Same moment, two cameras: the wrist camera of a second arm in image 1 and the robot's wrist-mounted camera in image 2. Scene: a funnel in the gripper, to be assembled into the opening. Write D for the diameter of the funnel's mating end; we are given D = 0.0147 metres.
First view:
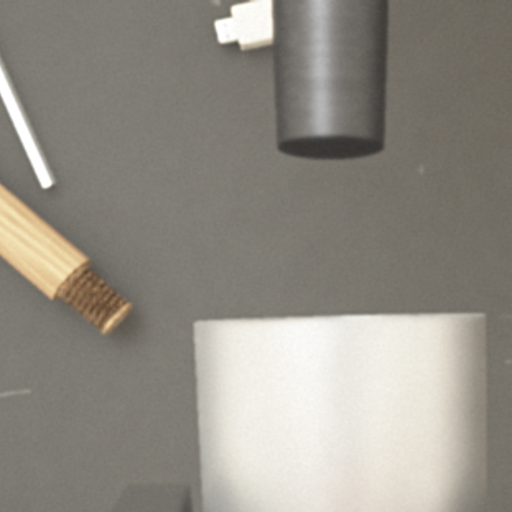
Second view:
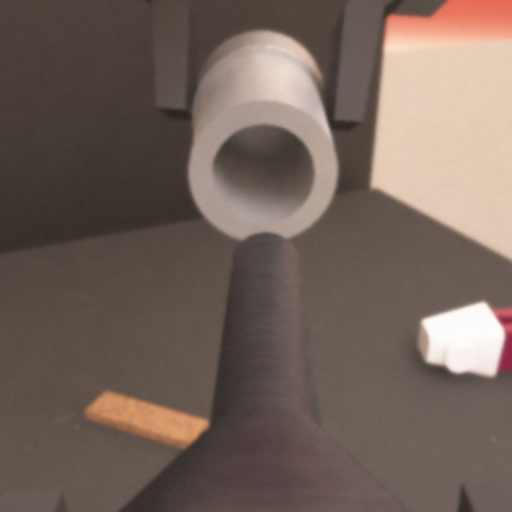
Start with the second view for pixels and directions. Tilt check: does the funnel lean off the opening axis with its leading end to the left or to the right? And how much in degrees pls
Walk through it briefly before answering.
Leading end at x=265, y=261
50 mm back along its center line: x=264, y=466
If it were straight, that would be at x=273, y=463
The difference has a component of 8.8 px to the left
At about 8.18 px/mm, that's 8.8 / 8.18 = 1.1 mm
Its tail end leans asin(1.1 / 50) = 1° that way, so its leading end points to the right
=> Right, 1 degree

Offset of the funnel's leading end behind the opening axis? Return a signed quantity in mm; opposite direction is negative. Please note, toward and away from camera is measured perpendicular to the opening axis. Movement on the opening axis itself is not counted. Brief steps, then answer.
The second view: leading end at x=265, y=261, opening at x=263, y=175
The first view: leading end at x=330, y=148, opening at x=340, y=318
Let g be the gap along the axis, d the offset away from the second view's camera, and s the offset to the right in the second view
s ≈ -0.3 mm
In the second view it looks 14.9 mm out along the axis: 0.38 g + 0.92 d = 14.9
In the first view it looks 18.6 mm out along the axis: 1.0 g + 0.02 d = 18.6
Solving: g = 18.4 mm, d = 8.6 mm
=> 8.6
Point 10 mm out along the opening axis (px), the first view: x=337, y=217
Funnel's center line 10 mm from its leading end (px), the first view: x=330, y=53
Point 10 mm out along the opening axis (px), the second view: x=264, y=197
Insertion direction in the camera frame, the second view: [0.00, -0.60, 0.80]
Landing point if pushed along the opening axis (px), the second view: x=263, y=216
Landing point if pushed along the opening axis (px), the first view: x=335, y=317

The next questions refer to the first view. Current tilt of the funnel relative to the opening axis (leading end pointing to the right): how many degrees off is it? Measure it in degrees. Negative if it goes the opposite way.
-1

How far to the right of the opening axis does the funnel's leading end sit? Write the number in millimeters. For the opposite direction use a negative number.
-0.5
